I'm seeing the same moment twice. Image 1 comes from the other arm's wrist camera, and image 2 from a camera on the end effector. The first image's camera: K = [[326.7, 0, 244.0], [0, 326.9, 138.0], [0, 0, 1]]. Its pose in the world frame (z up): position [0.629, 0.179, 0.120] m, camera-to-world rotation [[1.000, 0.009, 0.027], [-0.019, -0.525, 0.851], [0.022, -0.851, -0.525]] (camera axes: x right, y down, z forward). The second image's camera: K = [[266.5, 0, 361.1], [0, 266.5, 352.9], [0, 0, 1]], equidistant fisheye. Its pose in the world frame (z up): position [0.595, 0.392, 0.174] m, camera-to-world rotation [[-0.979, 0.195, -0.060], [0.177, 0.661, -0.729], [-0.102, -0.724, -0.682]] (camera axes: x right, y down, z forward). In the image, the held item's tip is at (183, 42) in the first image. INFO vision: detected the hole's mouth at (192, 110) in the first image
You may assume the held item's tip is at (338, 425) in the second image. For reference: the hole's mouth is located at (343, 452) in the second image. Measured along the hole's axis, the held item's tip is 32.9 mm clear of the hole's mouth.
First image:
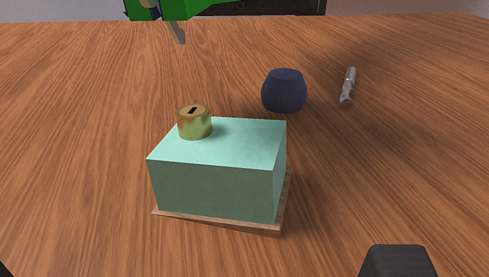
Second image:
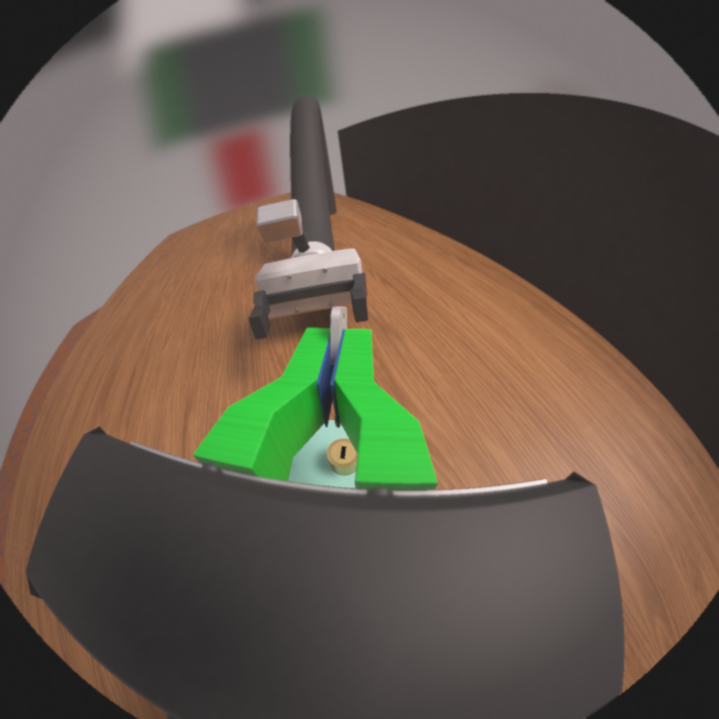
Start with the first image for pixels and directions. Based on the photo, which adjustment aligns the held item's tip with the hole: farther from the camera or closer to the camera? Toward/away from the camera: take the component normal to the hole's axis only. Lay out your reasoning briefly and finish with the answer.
The first image: leading end at (183, 42), hole at (192, 110)
The second image: leading end at (338, 425), hole at (343, 452)
Let g be the gap along the axis, d the offset away from the first image's camera, and s the offset to the right in the first image
s ≈ 0.5 mm
In the first image it looks 31.1 mm out along the axis: 0.91 g + 0.42 d = 31.1
In the second image it looks 11.6 mm out along the axis: 0.43 g - 0.89 d - 0.15 s = 11.6
Solving: g = 32.9 mm, d = 2.8 mm
Final answer: closer

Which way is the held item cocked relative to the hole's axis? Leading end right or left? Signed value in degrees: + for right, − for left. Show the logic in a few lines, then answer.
Leading end at (183, 42)
10 mm back along its center line: (174, 26)
If it were straight, that would be at (179, 20)
The difference has a component of 5.5 px left
At about 2.31 px/mm, that's 5.5 / 2.31 = 2.4 mm
Its rear end leans asin(2.4 / 10) = 14° that way, so its leading end points right
Final answer: 14

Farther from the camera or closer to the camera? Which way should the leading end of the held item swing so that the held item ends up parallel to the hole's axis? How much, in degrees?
closer, 30 degrees
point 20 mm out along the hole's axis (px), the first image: (186, 72)
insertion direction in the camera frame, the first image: [0.06, 0.86, 0.51]
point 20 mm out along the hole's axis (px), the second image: (340, 434)
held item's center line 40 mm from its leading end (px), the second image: (339, 331)
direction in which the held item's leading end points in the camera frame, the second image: [-0.03, 0.98, 0.18]
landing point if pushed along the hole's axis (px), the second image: (343, 457)
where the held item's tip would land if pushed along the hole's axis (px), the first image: (193, 108)

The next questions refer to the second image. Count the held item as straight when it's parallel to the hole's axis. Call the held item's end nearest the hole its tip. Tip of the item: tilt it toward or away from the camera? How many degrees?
Away, 32°
